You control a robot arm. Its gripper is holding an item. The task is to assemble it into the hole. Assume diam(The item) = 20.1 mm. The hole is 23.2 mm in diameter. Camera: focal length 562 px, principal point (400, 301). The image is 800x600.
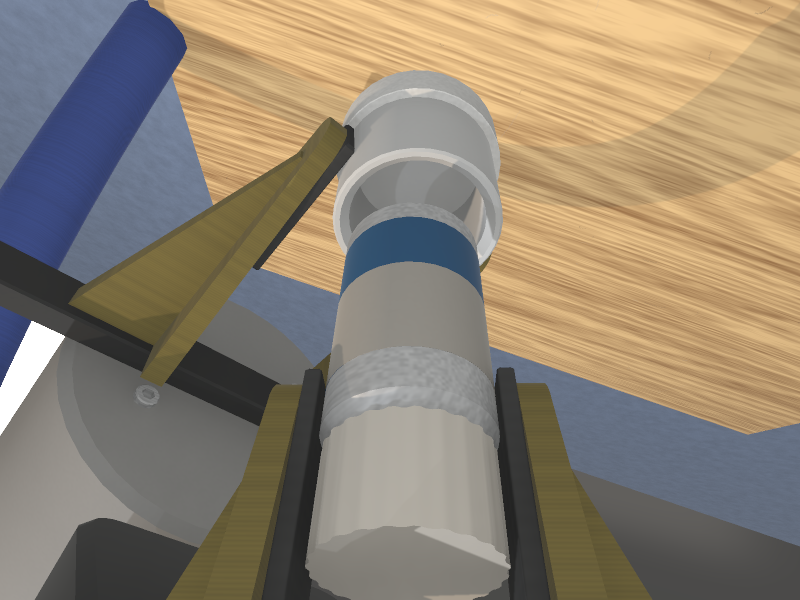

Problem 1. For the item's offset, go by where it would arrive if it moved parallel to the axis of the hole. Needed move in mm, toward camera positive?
-1 mm
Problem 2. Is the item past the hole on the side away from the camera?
No
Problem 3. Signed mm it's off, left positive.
1 mm
